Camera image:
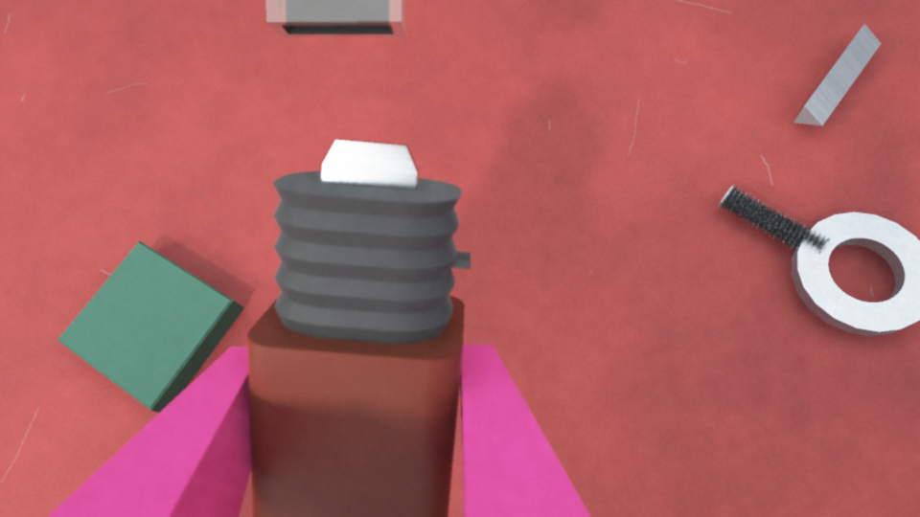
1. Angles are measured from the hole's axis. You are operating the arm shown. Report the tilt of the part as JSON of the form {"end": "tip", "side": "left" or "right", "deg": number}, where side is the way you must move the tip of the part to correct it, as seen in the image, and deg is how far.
{"end": "tip", "side": "left", "deg": 2}
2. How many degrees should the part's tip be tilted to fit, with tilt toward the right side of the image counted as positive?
-2°
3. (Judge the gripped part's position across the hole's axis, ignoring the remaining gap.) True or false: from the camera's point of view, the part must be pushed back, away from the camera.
False
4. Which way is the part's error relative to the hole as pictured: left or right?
Right
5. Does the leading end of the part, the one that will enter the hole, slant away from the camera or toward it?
toward
